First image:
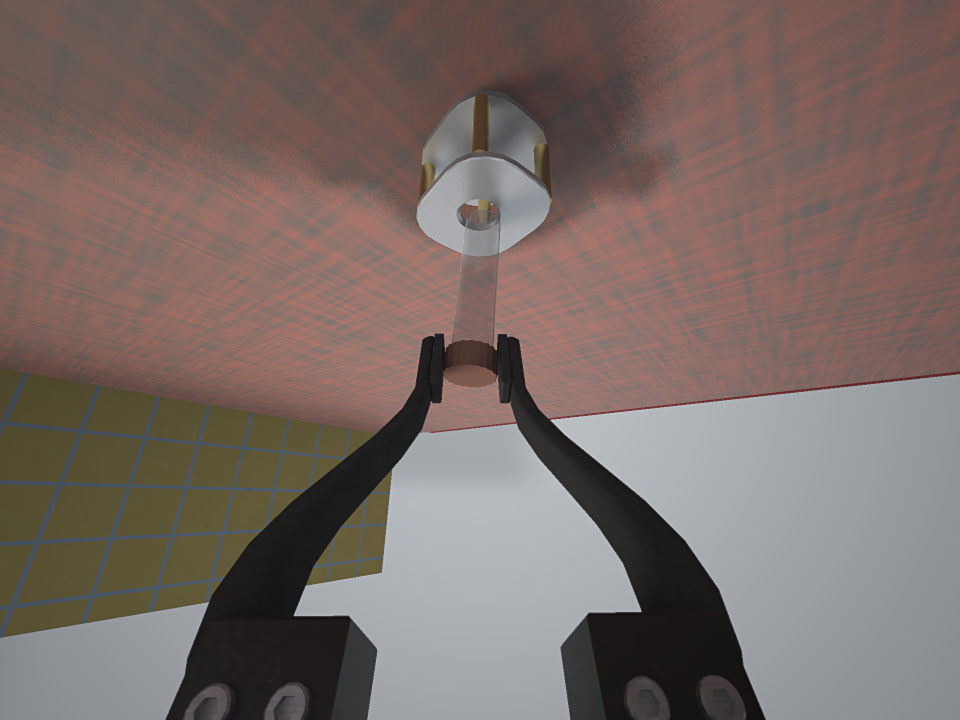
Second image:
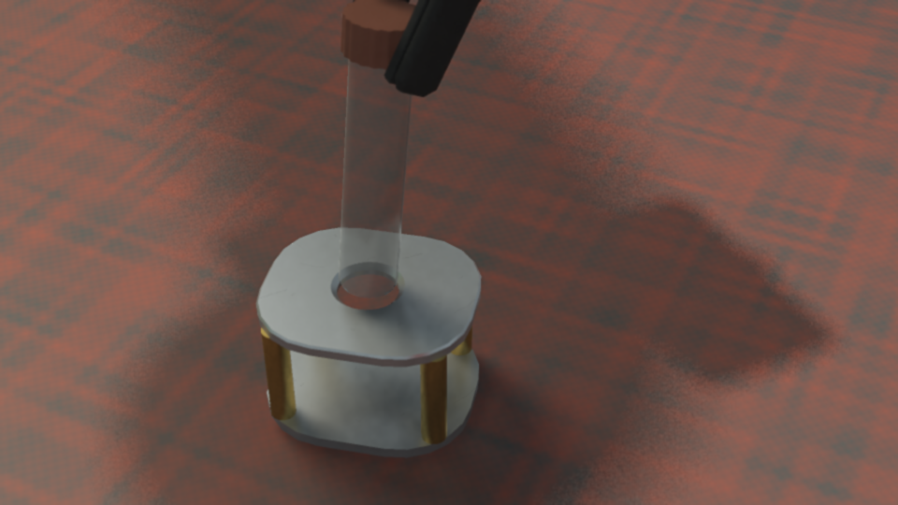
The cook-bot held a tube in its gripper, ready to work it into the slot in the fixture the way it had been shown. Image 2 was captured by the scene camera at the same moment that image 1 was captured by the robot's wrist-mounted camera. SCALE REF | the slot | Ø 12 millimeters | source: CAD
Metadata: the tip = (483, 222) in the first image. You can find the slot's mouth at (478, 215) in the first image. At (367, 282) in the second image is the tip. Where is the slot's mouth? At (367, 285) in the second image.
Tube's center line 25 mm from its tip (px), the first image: (477, 284)
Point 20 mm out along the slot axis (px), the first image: (477, 269)
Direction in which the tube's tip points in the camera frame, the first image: [0.07, -0.89, 0.45]
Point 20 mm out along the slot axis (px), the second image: (363, 201)
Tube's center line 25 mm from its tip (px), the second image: (374, 167)
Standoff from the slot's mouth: 2 mm
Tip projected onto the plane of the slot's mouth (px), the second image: (368, 290)
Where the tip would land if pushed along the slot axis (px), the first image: (483, 217)
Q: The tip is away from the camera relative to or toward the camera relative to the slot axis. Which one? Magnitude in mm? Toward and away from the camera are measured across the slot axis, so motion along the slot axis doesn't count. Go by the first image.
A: 1 mm away
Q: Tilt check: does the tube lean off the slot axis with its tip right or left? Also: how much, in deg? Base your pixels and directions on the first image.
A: 3° right
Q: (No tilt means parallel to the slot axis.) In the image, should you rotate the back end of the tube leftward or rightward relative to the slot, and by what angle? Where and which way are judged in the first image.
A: Rightward, 3°
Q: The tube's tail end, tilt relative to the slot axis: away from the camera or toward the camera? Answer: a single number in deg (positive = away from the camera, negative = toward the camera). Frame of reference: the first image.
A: -7
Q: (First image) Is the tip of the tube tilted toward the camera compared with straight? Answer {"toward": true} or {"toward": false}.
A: {"toward": false}
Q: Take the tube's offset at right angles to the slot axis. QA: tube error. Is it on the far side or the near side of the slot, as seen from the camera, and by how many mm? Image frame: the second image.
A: Near side, 2 mm
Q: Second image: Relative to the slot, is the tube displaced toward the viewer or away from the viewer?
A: Toward the viewer
